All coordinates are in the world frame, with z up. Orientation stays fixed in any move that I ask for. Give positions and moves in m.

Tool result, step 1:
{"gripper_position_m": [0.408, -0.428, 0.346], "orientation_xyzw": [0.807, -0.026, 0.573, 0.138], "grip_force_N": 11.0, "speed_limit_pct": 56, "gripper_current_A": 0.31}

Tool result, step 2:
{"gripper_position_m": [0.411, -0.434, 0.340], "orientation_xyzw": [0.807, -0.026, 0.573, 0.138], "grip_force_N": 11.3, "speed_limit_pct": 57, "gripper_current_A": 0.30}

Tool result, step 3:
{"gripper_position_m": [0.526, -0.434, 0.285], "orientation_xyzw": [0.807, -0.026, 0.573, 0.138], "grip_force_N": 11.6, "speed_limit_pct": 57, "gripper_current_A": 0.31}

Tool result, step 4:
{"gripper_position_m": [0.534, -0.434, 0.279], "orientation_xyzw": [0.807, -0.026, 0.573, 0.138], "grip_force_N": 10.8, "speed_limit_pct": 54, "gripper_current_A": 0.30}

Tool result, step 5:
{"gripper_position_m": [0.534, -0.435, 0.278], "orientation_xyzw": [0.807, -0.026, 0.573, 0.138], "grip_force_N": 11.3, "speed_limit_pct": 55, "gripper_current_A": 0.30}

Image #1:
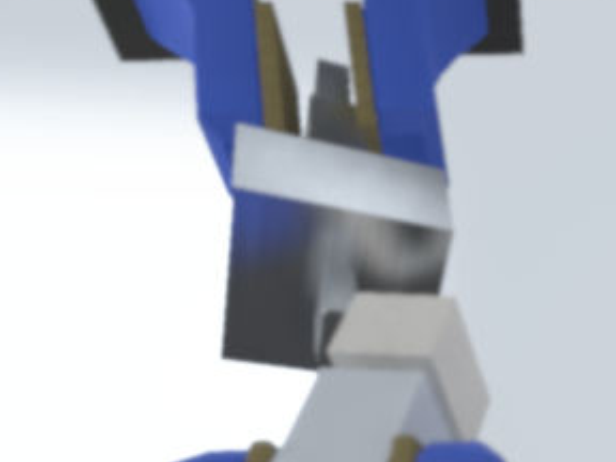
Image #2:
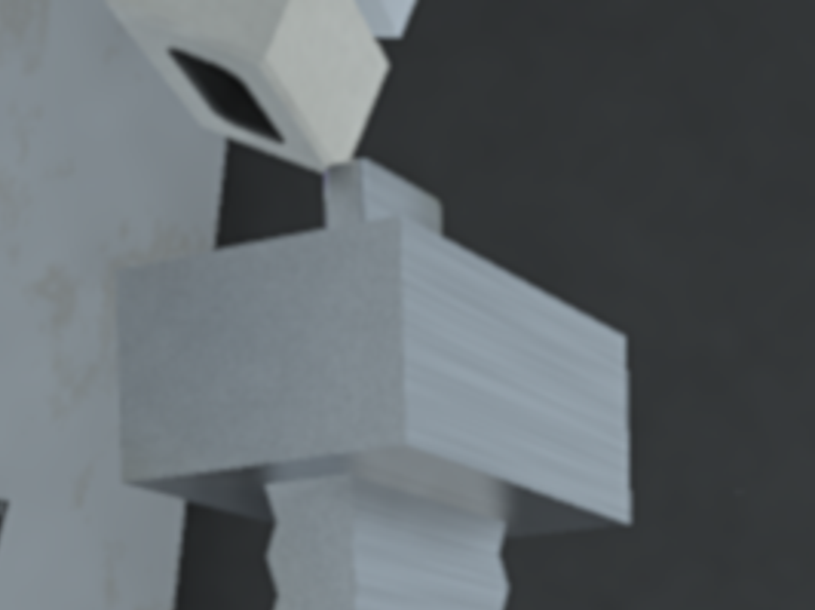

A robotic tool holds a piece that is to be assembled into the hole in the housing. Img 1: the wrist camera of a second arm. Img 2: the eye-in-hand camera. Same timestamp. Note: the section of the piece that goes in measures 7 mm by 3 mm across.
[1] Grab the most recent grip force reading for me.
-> 11.3 N

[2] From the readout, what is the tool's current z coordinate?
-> 0.278 m

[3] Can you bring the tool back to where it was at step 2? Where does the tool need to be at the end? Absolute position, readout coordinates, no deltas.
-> [0.411, -0.434, 0.340]
